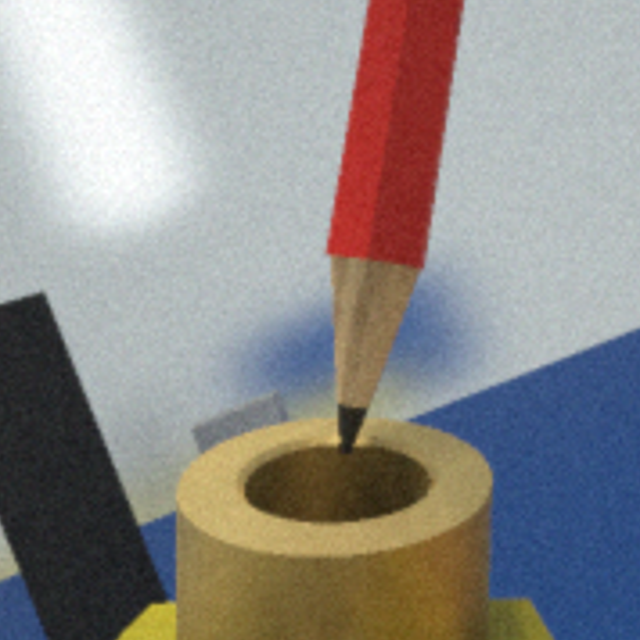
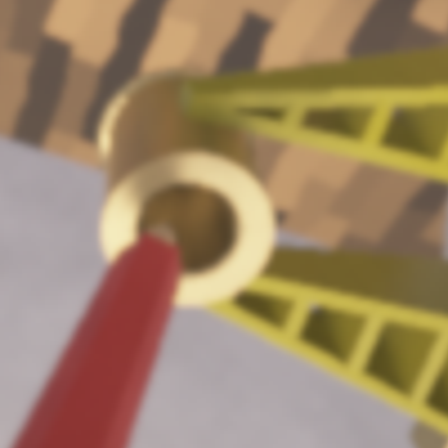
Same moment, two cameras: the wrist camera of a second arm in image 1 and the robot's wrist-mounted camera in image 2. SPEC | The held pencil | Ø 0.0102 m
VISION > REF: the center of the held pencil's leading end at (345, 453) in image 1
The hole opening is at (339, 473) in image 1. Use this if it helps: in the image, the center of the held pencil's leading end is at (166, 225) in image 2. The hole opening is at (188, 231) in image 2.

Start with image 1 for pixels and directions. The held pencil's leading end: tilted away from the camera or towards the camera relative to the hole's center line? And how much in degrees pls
towards, 12°
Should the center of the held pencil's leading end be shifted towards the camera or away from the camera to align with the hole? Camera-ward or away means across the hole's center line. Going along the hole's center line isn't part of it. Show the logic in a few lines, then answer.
Image 1: leading end at (345, 453), hole at (339, 473)
Image 2: leading end at (166, 225), hole at (188, 231)
Let g be the gap along the axis, d the offset away from image 1's camera, and s the offset to the right in image 1
s ≈ 0.5 mm
In image 1 it looks 1.7 mm out along the axis: 0.91 g + 0.41 d = 1.7
In image 2 it looks -3.3 mm across the axis (right is positive): -0.96 d + 0.29 s = -3.3
Solving: g = 0.3 mm, d = 3.6 mm
Answer: towards
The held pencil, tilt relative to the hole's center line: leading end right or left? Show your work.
Leading end at (345, 453)
30 mm back along its center line: (395, 140)
If it were straight, that would be at (350, 130)
The difference has a component of 47.6 px right
At about 10.65 px/mm, that's 47.6 / 10.65 = 4.5 mm
Its rear end leans asin(4.5 / 30) = 9° that way, so its leading end points left
Answer: left
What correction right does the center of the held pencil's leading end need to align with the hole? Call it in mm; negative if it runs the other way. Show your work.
Leading end at (345, 453), hole at (339, 473)
Gap along the axis ≈ 0.3 mm
Pushed straight in, it lands at (345, 456)
Its miss has a component of 6.0 px right
Scale that way ≈ 11.19 px/mm
Offset = 6.0 / 11.19 = 0.5 mm
Answer: -0.5
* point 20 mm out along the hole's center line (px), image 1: (342, 249)
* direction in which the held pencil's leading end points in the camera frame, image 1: [-0.14, 0.98, -0.16]
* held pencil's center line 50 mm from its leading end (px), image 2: (104, 371)
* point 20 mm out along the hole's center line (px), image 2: (197, 303)
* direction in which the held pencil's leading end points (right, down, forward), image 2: [0.17, -0.10, 0.98]
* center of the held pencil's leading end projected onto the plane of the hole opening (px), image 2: (166, 224)
